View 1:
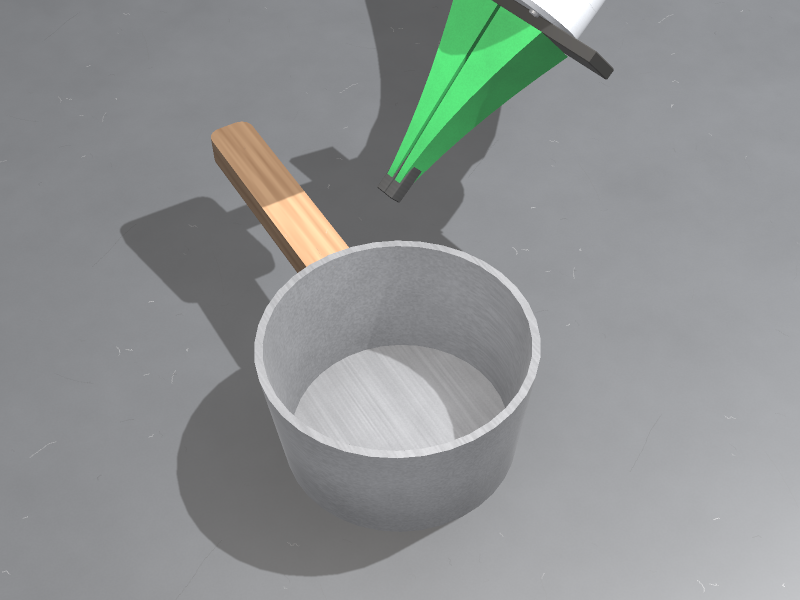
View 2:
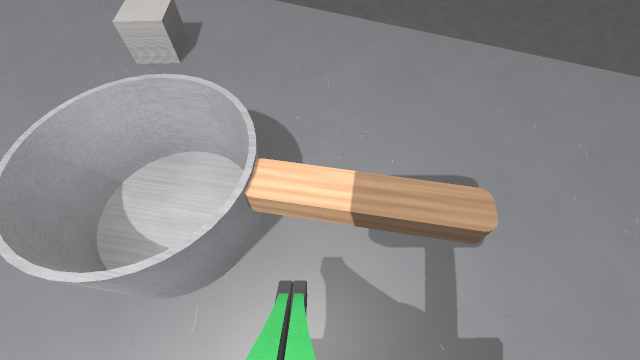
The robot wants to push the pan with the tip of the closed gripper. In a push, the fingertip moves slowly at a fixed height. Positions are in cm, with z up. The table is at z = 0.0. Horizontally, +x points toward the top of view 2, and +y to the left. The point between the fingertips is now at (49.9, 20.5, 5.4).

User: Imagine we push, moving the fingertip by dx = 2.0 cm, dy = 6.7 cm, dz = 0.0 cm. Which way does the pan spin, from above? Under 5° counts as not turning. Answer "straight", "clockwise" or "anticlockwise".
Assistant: clockwise

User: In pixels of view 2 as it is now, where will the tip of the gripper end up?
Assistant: (138, 240)

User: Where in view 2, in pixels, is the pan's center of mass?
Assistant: (176, 196)
